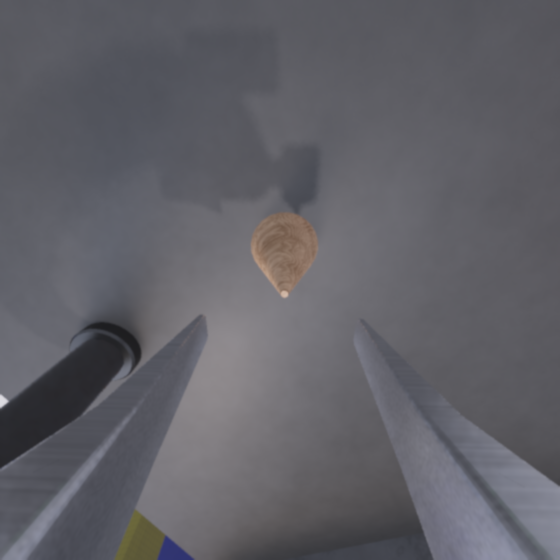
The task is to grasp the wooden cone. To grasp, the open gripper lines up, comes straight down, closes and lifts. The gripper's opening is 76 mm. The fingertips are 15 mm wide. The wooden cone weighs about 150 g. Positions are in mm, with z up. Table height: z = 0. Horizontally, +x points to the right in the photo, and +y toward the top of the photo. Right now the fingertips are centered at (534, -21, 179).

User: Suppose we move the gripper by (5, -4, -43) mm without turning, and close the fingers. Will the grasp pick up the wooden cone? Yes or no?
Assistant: No
